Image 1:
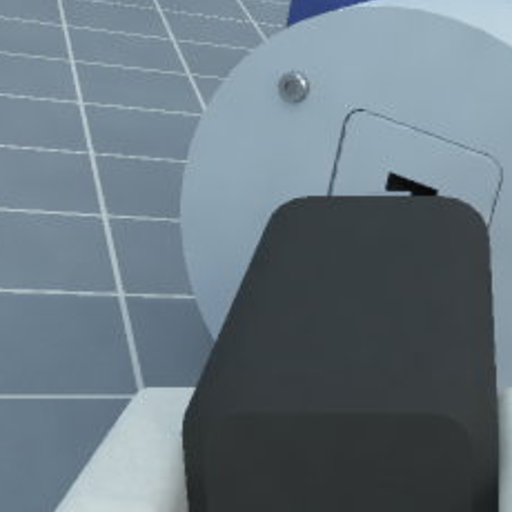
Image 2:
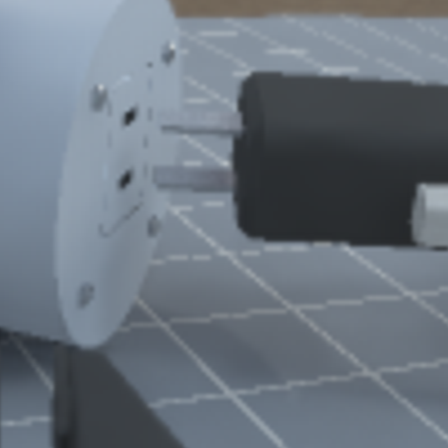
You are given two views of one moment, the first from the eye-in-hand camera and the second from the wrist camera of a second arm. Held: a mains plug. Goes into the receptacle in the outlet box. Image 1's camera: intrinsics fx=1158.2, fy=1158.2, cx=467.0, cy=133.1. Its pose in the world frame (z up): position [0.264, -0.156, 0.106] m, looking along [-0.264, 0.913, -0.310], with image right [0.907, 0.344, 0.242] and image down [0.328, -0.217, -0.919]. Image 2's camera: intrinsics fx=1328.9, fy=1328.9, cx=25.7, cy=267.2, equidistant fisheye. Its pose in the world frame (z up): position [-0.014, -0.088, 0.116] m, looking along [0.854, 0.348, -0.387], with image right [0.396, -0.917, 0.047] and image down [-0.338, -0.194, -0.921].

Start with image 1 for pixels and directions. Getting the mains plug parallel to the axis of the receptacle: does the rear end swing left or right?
Left
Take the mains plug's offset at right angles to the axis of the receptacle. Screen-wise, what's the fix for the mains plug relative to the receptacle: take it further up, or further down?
Take it further down on the screen.
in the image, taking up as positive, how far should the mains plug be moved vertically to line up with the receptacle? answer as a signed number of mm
-1 mm
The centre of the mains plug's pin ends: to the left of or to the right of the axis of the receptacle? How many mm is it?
Right, 1 mm
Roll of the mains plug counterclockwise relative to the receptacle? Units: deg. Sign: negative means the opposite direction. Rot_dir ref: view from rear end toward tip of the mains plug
14.2
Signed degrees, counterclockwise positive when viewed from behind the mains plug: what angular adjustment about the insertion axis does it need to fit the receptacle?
-14.2
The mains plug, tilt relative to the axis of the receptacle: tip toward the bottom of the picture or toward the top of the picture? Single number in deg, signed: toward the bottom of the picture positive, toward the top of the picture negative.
-4.4
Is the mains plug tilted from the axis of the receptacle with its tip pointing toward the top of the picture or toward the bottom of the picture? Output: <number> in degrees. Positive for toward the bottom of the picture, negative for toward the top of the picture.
-4.4
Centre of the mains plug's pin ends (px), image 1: [388, 238]
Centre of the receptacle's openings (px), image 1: [401, 230]
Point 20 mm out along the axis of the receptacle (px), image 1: [337, 277]
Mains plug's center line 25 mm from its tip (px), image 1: [373, 323]
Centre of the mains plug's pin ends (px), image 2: [157, 149]
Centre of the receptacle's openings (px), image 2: [128, 148]
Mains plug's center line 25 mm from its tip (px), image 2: [287, 156]
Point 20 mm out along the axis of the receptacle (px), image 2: [228, 166]
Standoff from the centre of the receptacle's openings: 6 mm
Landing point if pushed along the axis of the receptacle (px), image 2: [128, 144]
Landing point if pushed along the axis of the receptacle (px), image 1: [404, 226]
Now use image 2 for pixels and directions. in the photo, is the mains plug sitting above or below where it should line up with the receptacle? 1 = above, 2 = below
1
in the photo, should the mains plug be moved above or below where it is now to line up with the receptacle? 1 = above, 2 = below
2
